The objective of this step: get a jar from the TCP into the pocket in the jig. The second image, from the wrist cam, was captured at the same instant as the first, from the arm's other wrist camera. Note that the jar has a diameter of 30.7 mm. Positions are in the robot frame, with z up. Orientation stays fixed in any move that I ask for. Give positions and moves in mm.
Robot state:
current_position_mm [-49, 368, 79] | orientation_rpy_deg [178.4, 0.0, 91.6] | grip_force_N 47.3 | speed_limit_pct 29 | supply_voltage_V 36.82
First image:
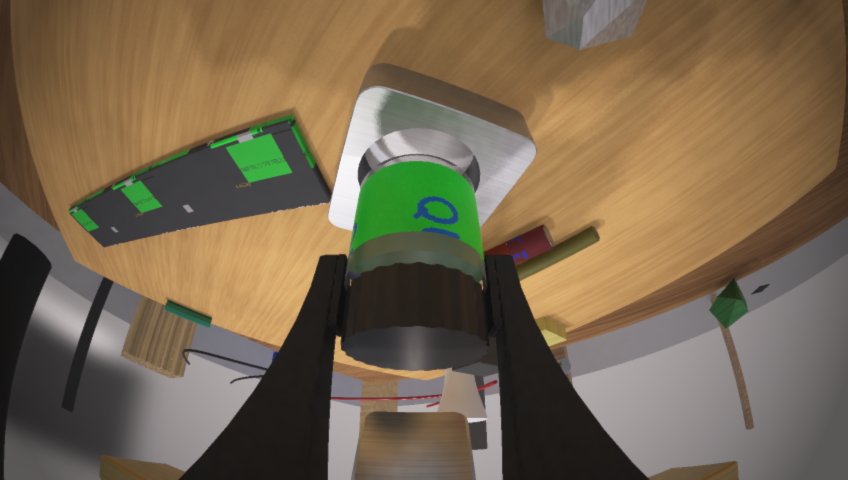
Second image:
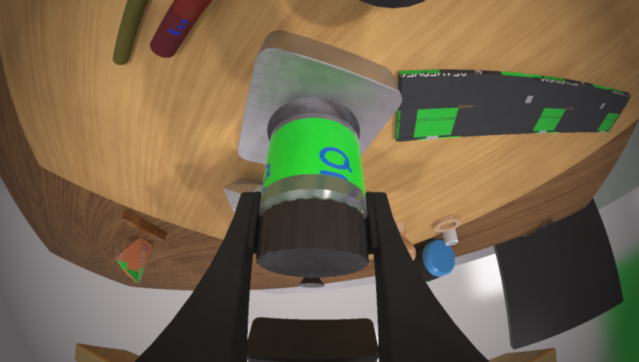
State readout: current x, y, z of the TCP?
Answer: [-49, 368, 79]
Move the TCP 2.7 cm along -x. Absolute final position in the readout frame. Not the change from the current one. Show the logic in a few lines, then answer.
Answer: Now at [-49, 368, 79]
Move by [-27, 0, 0]
x: -49 - 27 = -76
y: 368 + 0 = 368
z: 79 + 0 = 79
Final answer: [-76, 368, 79]
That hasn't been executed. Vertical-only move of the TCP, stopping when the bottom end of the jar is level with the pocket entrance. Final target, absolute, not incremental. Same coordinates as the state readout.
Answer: [-49, 368, 74]
